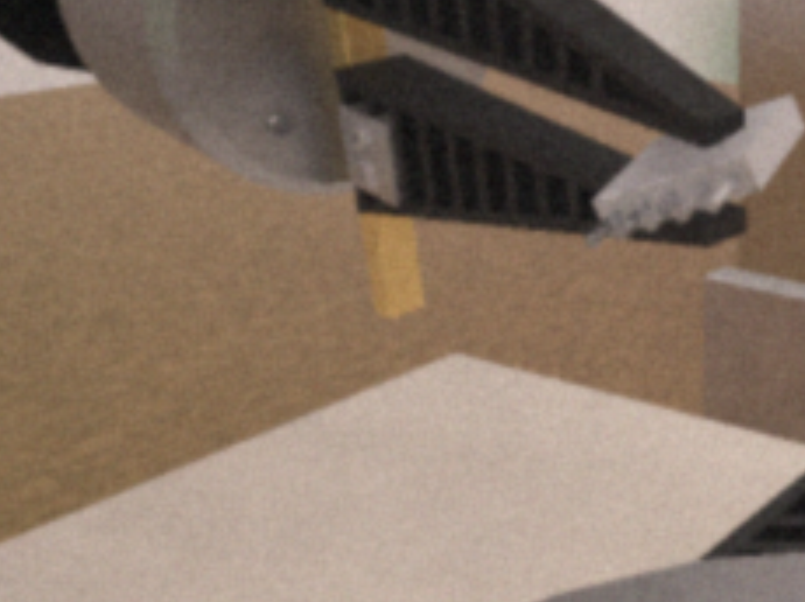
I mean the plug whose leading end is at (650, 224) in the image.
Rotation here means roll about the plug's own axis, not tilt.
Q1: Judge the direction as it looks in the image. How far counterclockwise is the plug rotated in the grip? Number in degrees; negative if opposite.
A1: 24
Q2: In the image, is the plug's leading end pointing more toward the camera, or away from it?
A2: Toward
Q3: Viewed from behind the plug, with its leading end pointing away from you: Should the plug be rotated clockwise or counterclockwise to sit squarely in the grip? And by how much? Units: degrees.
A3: Counterclockwise, 24 degrees
